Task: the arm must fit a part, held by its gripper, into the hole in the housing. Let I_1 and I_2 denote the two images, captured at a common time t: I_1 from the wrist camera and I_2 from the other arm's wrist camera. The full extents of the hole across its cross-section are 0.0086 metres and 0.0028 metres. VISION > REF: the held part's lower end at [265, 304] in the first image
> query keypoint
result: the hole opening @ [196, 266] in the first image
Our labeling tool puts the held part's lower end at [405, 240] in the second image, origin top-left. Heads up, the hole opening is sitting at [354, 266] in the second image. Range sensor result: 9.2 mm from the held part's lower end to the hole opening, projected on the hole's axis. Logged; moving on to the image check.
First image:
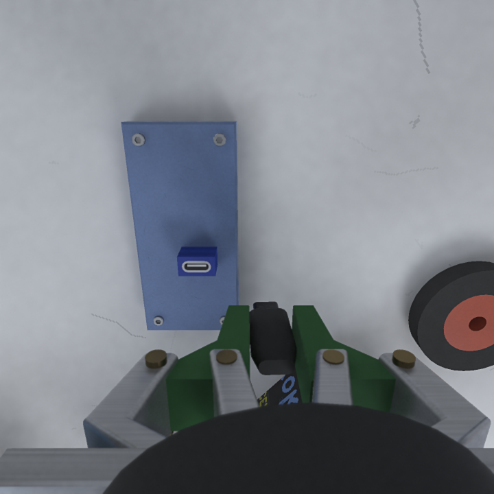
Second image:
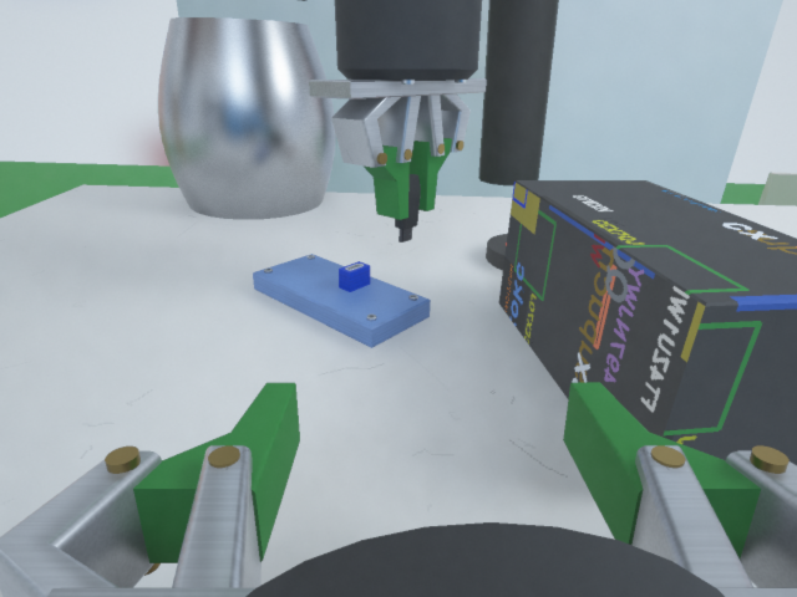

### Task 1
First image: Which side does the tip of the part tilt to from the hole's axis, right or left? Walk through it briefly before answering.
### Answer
Tip at [265, 304]
30 mm back along its center line: [276, 366]
If it were straight, that would be at [271, 366]
The difference has a component of 5.5 px right
At about 3.91 px/mm, that's 5.5 / 3.91 = 1.4 mm
Its back end leans asin(1.4 / 30) = 3° that way, so its tip points left
=> left
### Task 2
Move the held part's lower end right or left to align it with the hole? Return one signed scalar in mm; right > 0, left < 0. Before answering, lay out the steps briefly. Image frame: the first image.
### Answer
Tip at [265, 304], hole at [196, 266]
Gap along the axis ≈ 9.2 mm
Pushed straight in, it lands at [264, 291]
Its miss has a component of 69.6 px right
Scale that way ≈ 2.83 px/mm
Offset = 69.6 / 2.83 = 24.6 mm
=> -24.6
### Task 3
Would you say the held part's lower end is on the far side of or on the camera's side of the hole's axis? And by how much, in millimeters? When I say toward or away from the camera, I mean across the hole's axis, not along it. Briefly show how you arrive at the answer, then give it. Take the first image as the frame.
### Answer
The first image: tip at [265, 304], hole at [196, 266]
The second image: tip at [405, 240], hole at [354, 266]
Let g be the gap along the axis, d the offset away from the first image's camera, and s the offset to the right in the first image
s ≈ 24.6 mm
In the first image it looks 5.4 mm out along the axis: 0.44 g + 0.87 d - 0.2 s = 5.4
In the second image it looks 12.2 mm out along the axis: 0.93 g - 0.29 d + 0.23 s = 12.2
Solving: g = 9.3 mm, d = 7.2 mm
=> far side, 7.2 mm
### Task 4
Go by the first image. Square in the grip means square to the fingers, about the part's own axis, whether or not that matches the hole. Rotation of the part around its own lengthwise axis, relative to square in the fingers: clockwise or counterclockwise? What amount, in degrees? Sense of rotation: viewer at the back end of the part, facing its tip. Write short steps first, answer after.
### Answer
Across its tip, its midline runs from [253, 304] to [277, 304]
Square in the fingers, that would run from [253, 304] to [277, 304]
So it's rolled about 0°
=> 0 degrees
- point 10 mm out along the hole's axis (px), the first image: [192, 279]
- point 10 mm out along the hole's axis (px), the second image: [354, 246]
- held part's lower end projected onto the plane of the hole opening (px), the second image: [404, 259]
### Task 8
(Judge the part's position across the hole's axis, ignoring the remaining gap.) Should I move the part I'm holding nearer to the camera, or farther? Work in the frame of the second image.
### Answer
I should move it nearer.
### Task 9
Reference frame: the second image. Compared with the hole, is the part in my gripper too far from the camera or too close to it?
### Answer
It's too far from the camera.
